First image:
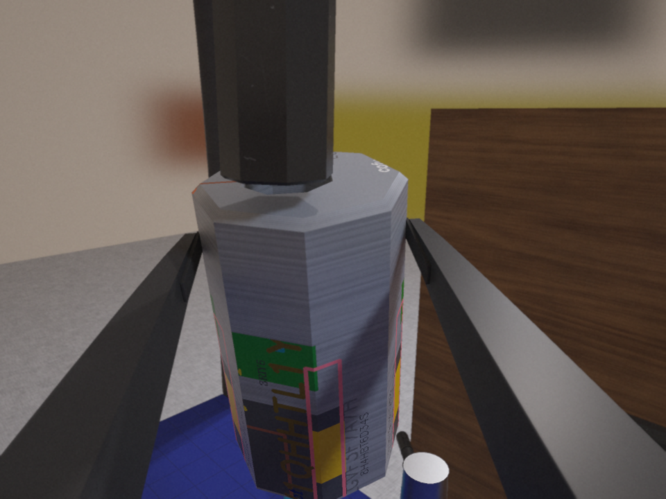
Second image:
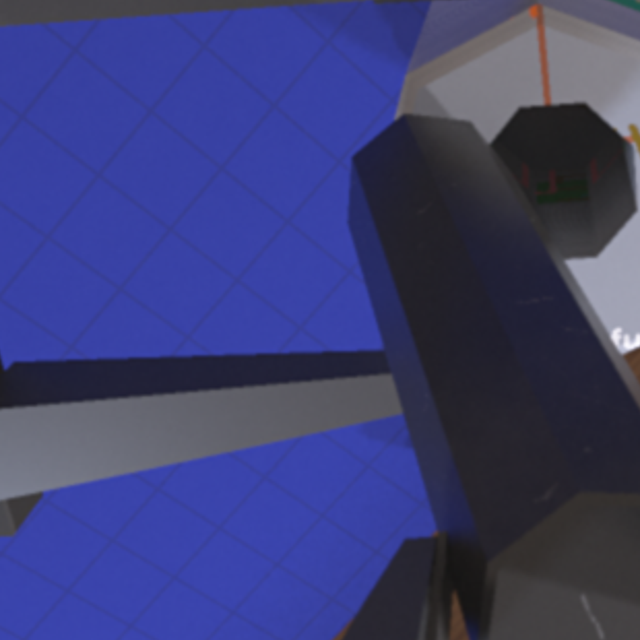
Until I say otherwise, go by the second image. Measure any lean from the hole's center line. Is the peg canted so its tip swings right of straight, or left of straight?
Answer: Left
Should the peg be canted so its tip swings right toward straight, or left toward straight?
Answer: Right
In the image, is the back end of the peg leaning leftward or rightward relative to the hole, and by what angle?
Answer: Rightward, 11°
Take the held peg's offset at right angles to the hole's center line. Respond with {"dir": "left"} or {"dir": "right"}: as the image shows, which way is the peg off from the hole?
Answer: {"dir": "left"}
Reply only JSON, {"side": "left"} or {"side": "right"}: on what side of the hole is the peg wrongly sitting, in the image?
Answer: {"side": "left"}
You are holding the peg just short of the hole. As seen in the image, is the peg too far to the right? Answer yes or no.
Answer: No
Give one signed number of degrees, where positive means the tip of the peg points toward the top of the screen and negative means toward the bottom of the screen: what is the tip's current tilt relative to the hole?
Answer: 3
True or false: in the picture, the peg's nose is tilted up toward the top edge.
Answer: True
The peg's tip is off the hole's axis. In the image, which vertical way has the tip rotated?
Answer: Up
